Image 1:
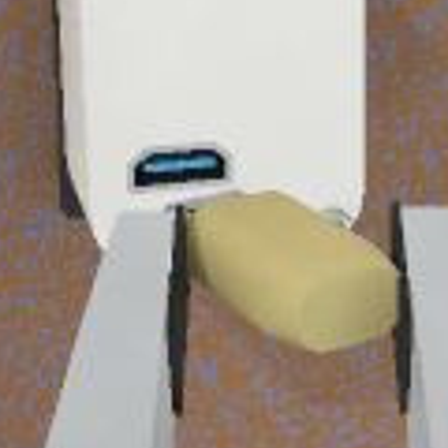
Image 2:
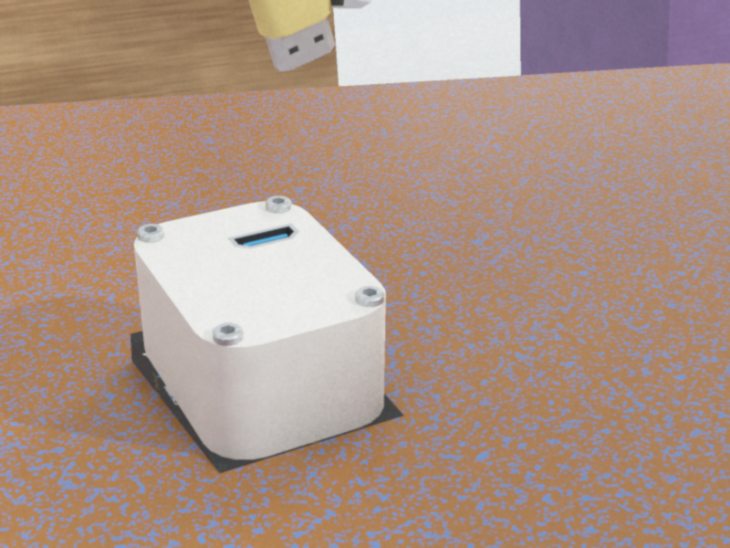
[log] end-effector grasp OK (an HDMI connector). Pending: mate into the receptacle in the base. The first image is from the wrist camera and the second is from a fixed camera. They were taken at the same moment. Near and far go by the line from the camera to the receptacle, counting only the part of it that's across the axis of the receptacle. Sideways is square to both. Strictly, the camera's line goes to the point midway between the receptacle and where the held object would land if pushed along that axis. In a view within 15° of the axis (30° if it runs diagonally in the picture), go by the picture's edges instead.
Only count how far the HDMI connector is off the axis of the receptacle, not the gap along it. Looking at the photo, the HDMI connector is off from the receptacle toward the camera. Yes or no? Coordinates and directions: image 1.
Yes
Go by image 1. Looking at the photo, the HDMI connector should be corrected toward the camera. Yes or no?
No
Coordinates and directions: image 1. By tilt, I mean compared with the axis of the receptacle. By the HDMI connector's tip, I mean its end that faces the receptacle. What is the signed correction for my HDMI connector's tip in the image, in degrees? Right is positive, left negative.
14°
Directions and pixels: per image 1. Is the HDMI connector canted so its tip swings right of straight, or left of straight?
Left
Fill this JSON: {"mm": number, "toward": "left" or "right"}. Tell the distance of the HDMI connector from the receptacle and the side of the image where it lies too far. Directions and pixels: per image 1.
{"mm": 0.6, "toward": "left"}
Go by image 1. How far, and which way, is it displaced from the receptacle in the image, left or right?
0.6 mm left
